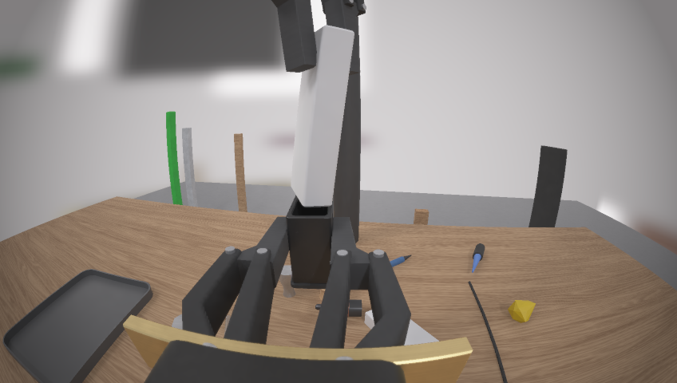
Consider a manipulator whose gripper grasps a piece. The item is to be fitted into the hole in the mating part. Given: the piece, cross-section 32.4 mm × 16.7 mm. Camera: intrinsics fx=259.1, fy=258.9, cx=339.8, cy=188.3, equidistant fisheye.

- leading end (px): [309, 196]
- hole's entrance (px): [312, 202]
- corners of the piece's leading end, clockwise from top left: [292, 187], [313, 187], [329, 206], [304, 207]
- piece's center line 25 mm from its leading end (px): [313, 155]
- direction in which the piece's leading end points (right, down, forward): [-0.13, 0.94, 0.33]
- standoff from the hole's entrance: 1.8 mm
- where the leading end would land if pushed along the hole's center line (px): [309, 199]
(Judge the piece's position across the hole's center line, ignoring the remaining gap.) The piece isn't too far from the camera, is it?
Yes, it is.
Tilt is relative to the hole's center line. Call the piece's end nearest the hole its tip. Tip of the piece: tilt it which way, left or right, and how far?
7° to the right
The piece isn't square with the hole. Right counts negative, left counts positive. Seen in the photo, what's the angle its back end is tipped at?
-7°
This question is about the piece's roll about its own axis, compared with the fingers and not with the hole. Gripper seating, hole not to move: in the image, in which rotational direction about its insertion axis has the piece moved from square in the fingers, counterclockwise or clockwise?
Clockwise
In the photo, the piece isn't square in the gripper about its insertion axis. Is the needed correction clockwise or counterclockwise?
Counterclockwise
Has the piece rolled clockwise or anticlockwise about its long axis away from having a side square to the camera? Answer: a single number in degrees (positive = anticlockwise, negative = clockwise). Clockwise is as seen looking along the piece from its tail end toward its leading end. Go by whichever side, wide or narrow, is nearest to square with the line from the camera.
18
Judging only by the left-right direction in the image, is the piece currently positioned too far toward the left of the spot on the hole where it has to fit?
Yes
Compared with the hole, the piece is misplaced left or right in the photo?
Left
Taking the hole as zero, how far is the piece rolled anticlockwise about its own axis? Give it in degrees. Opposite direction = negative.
22
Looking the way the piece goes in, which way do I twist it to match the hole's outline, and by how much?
Clockwise, 22°
